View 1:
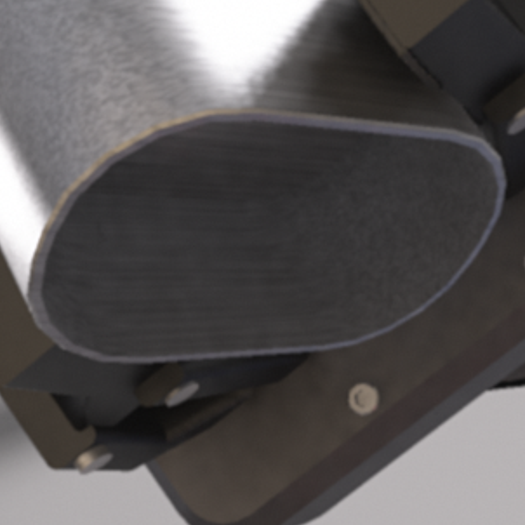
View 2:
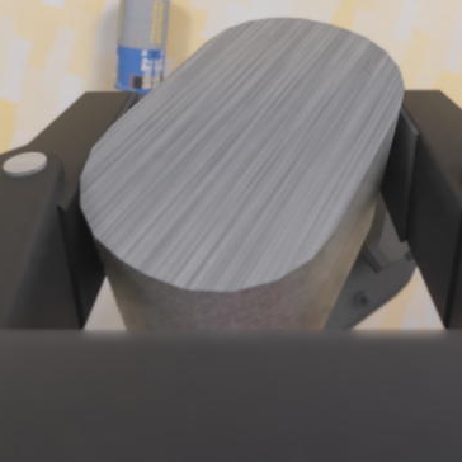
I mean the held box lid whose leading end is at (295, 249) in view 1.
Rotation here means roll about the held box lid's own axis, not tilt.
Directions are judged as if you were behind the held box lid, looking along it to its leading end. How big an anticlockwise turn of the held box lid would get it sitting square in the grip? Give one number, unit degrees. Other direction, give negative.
30
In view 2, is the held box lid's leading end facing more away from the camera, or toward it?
away
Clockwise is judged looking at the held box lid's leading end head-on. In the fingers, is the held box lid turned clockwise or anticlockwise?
anticlockwise
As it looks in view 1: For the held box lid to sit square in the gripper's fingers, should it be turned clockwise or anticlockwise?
clockwise
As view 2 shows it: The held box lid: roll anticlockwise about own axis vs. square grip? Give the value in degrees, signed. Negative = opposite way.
-30
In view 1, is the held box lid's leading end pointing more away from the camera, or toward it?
toward
